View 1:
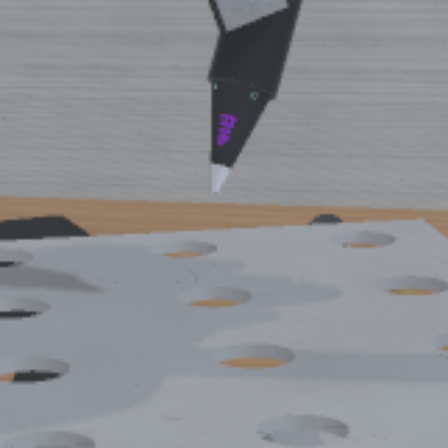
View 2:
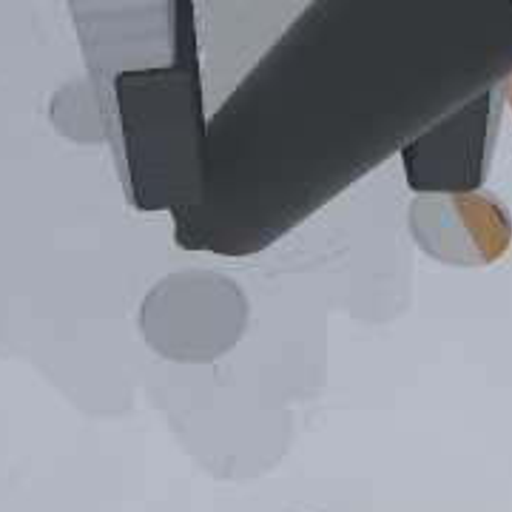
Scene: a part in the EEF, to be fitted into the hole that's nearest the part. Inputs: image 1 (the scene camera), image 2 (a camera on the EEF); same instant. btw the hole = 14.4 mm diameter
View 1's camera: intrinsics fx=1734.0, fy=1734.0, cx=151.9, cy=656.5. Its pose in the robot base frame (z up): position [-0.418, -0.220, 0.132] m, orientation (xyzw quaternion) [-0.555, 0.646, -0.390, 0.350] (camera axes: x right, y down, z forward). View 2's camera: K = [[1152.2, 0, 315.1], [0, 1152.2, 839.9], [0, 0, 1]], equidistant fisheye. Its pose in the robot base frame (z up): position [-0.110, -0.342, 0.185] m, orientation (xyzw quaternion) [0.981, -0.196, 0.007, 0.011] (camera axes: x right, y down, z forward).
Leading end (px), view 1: (214, 192)
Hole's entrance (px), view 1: (214, 296)
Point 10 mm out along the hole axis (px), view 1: (214, 244)
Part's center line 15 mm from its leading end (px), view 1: (235, 111)
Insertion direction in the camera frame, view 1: [0.02, 0.89, 0.45]
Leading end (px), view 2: (180, 245)
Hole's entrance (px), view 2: (193, 314)
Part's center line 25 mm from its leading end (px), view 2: (248, 177)
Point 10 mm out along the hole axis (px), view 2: (187, 281)
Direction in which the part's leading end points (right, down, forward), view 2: [-0.37, -0.21, 0.90]
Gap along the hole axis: 20 mm
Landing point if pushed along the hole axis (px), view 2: (193, 314)
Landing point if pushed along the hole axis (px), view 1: (214, 296)

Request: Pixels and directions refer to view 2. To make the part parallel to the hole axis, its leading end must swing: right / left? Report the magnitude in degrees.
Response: 18° right

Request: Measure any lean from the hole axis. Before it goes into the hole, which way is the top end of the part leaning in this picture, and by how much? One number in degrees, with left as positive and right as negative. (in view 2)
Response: -18°

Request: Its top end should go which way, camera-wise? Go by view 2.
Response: Away from the camera.

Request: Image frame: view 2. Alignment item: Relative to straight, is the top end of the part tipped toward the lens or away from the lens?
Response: The top end is tipped 16° toward the lens.
